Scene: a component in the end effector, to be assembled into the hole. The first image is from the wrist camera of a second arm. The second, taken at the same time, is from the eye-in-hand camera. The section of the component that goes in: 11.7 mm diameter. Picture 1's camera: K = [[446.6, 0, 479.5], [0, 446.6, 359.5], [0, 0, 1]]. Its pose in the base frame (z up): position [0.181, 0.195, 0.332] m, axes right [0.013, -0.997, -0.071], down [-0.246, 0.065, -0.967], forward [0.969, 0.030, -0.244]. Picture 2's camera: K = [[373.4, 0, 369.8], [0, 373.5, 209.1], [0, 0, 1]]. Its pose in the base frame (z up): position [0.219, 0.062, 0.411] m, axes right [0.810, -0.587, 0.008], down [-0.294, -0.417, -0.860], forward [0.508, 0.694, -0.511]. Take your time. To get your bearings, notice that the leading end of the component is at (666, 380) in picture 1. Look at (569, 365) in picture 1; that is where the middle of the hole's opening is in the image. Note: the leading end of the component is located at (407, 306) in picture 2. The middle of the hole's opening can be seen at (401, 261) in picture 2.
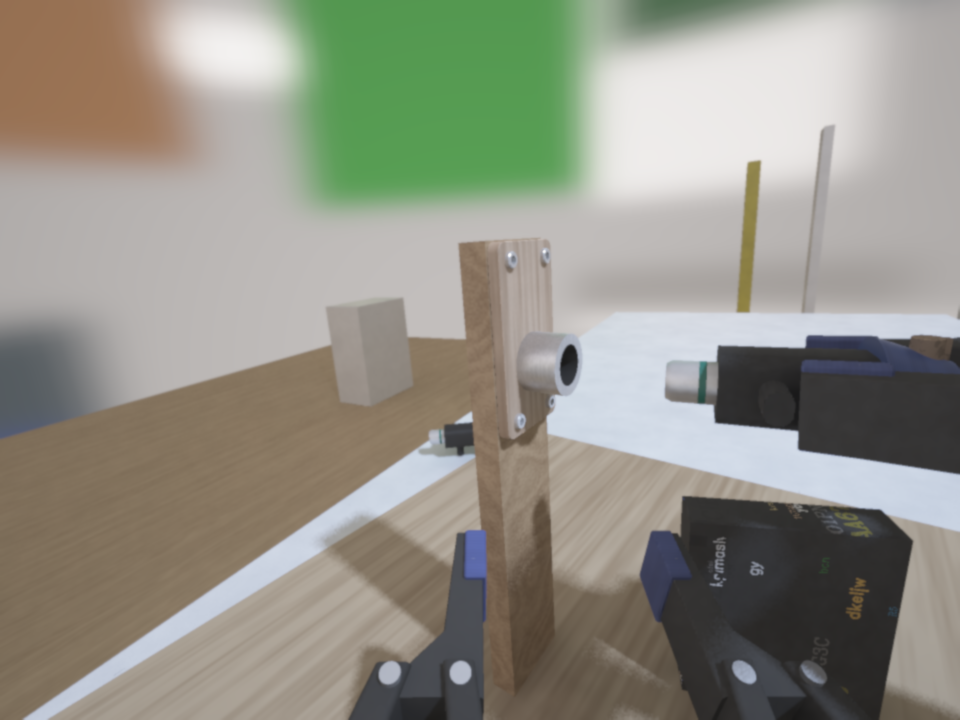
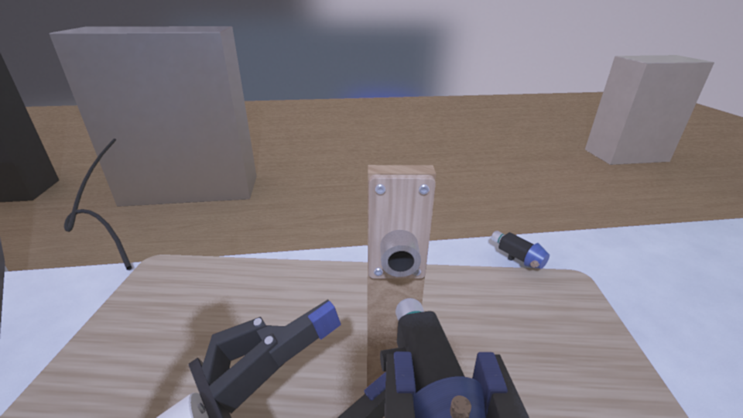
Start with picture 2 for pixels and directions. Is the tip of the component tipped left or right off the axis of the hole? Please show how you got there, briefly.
Tip at (407, 306)
30 mm back along its center line: (430, 366)
If it were straight, that would be at (414, 367)
The difference has a component of 15.8 px right
At about 2.75 px/mm, that's 15.8 / 2.75 = 5.7 mm
Its back end leans asin(5.7 / 30) = 11° that way, so its tip points left
=> left
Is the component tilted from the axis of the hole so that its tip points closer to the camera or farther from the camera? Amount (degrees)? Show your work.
If it were straight, the component would be seen about 46° from end-on
It's seen about 48° from end-on
Its back end leans 48 - 46 = 2° farther from the camera, so its tip points closer to the camera
=> 2° closer
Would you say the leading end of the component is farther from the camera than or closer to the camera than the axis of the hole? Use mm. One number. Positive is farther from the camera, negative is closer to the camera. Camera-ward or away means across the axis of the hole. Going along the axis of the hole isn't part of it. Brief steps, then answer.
Picture 2: tip at (407, 306), hole at (401, 261)
Picture 1: tip at (666, 380), hole at (569, 365)
Let g be the gap along the axis, d the offset away from picture 2's camera, and s the offset to the right in picture 2
s ≈ 0.5 mm
In picture 2 it looks 19.6 mm out along the axis: 0.63 g + 0.78 d = 19.6
In picture 1 it looks 26.9 mm out along the axis: 0.91 g + 0.18 d + 0.38 s = 26.9
Solving: g = 29.0 mm, d = 1.7 mm
=> 1.7
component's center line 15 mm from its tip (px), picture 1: (726, 384)
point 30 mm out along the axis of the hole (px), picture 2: (406, 305)
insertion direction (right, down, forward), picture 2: [0.00, -0.51, 0.86]
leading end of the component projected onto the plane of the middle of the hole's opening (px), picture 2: (402, 264)
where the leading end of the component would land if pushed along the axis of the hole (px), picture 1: (570, 369)
